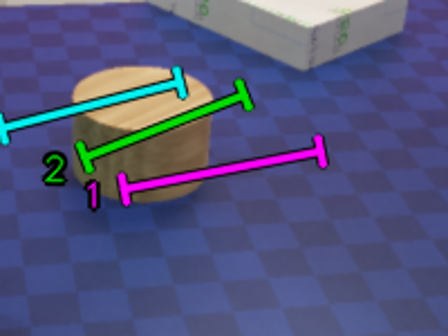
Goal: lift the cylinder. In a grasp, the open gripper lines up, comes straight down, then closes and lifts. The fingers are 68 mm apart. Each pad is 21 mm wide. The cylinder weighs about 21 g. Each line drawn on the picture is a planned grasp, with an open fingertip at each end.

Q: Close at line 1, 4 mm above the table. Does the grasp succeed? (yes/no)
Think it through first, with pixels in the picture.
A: Open fingertips: [124, 189] and [320, 151]
Way in: a finger hits the cylinder at [119, 128].
Answer: no
